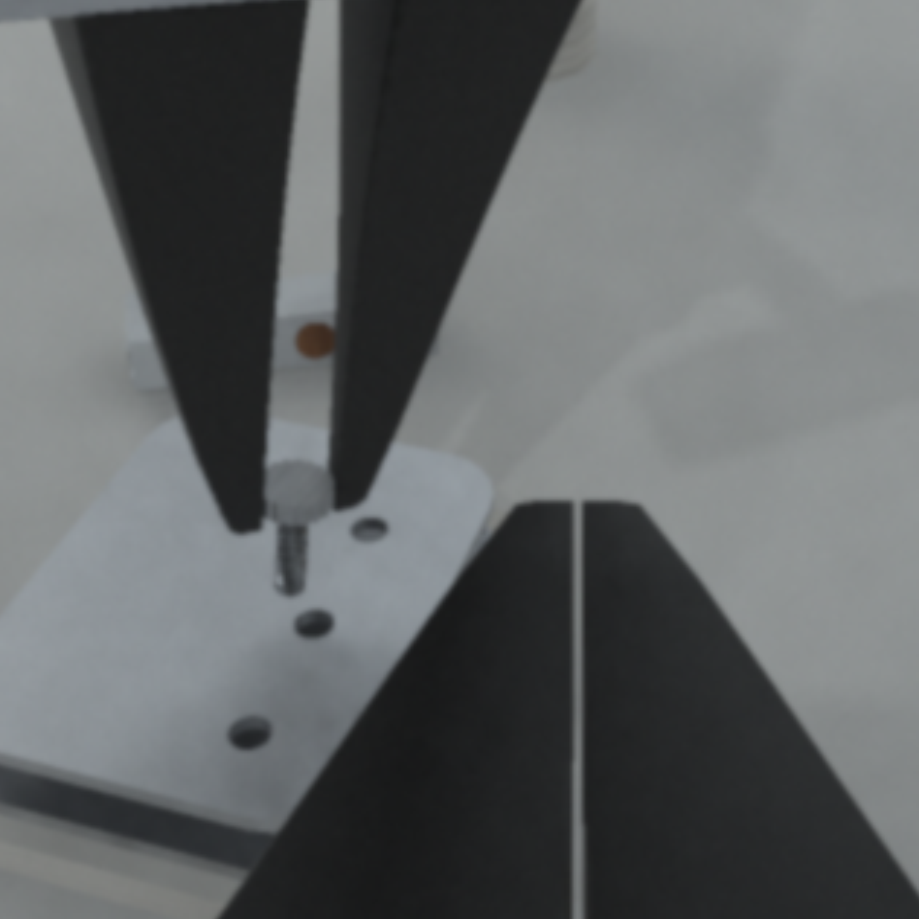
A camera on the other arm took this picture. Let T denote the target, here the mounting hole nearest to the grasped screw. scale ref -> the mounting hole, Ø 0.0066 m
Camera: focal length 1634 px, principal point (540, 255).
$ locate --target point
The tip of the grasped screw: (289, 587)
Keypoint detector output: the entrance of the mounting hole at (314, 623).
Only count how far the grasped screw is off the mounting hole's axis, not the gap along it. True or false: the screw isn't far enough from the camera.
False
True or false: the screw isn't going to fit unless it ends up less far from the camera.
True
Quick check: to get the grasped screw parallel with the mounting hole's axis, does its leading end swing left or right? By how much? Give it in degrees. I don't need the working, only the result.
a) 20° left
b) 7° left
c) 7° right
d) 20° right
c
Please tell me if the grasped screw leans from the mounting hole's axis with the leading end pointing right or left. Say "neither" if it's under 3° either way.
Left
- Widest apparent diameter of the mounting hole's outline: 42 px
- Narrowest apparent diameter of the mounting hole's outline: 29 px
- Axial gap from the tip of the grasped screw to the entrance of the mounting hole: 6.9 mm
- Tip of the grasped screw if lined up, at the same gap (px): (311, 591)
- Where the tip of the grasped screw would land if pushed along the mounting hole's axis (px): (292, 619)
